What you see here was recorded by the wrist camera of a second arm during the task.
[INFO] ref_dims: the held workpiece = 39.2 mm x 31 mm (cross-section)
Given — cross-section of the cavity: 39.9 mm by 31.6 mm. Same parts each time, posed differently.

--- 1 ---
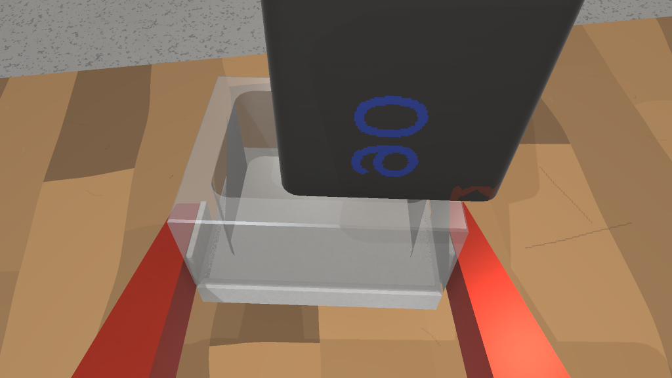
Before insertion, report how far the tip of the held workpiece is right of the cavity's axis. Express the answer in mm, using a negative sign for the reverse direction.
+12.5
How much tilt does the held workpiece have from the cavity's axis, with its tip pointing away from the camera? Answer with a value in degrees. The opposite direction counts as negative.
0.0
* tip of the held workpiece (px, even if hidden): (385, 141)

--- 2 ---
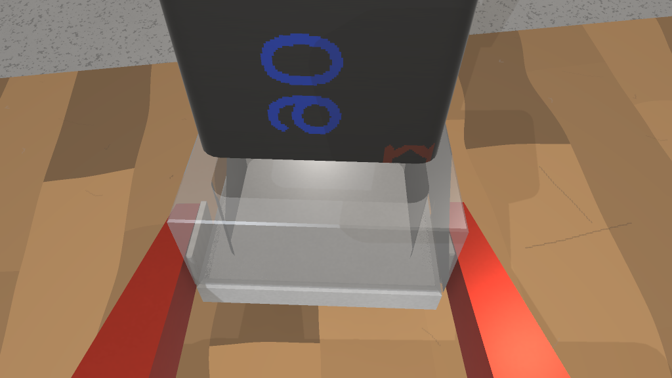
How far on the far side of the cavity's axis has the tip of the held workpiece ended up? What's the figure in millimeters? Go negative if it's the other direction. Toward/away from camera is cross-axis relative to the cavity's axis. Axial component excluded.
0.0
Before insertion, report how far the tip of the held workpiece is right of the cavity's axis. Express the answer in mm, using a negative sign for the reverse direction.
0.0
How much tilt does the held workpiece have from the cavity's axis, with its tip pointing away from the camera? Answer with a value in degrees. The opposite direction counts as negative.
0.0
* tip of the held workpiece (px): (322, 103)

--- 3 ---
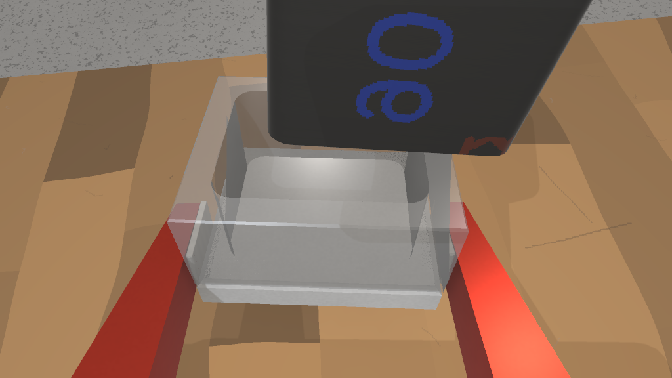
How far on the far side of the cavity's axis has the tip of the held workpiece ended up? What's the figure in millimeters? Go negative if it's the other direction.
-0.2
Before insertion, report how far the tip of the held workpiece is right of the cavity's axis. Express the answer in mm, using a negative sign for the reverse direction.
+10.7
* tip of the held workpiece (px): (382, 92)

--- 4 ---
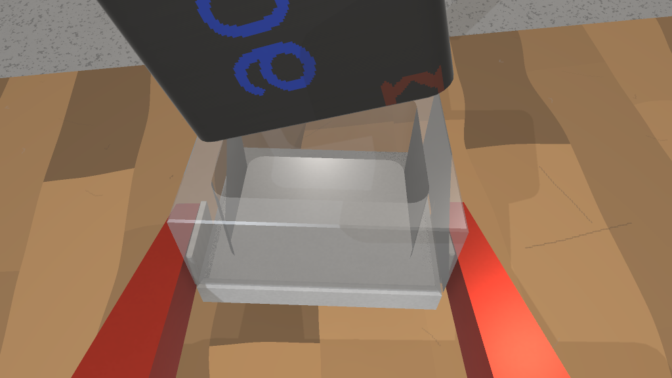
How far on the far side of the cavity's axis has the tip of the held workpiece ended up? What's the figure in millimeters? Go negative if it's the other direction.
-2.3
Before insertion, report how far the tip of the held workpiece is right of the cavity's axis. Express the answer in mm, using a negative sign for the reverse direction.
-0.1
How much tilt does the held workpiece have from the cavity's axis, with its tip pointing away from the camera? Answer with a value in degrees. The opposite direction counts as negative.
+0.5
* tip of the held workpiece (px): (322, 59)

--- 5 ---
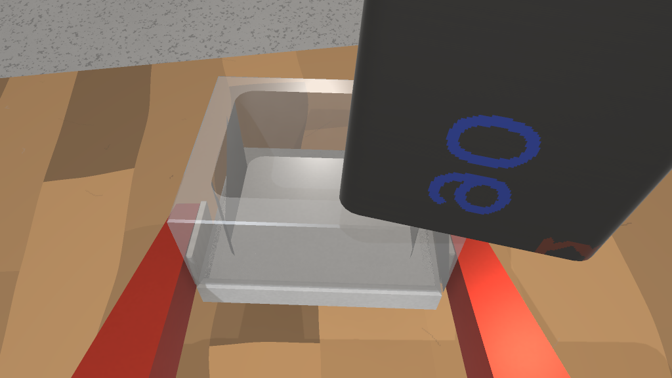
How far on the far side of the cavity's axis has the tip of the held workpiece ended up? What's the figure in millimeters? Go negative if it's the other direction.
-8.2
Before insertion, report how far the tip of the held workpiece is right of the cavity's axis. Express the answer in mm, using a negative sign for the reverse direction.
+26.5
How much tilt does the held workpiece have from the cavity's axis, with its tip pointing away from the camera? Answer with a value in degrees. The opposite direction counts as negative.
-1.9
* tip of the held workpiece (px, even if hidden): (463, 169)

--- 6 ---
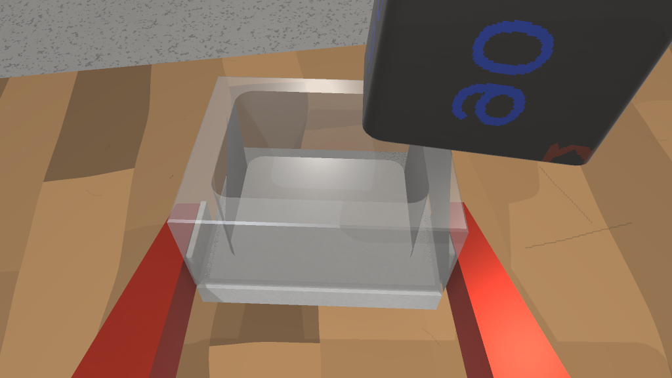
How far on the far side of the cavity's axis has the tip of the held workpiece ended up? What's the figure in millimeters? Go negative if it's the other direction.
+6.7
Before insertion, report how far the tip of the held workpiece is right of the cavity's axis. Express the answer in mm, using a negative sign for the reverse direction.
+26.2
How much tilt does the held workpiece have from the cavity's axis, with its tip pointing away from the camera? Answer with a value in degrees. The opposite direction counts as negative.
-4.5
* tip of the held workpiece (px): (465, 103)

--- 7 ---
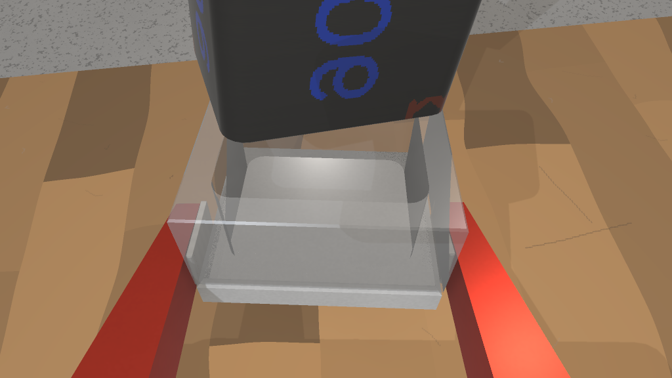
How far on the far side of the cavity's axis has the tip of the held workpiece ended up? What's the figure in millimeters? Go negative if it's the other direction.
+2.7
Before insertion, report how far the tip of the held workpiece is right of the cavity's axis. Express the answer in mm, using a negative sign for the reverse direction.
-1.2
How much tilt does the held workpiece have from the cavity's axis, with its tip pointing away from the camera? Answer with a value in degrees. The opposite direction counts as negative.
-2.4
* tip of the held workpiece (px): (315, 78)

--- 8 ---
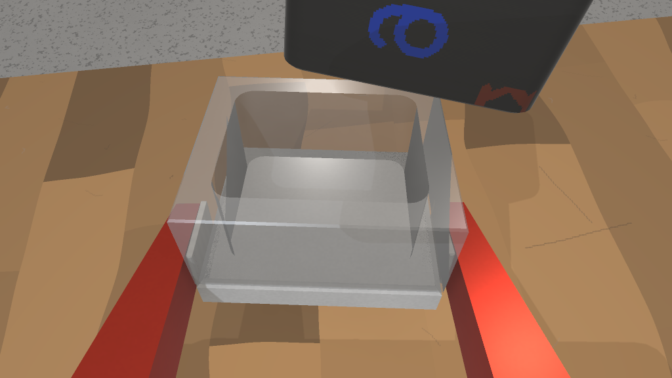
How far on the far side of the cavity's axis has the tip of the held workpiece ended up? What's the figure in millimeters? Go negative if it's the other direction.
+5.6
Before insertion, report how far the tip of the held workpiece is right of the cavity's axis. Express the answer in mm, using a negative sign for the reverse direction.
+14.9
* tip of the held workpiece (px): (411, 41)
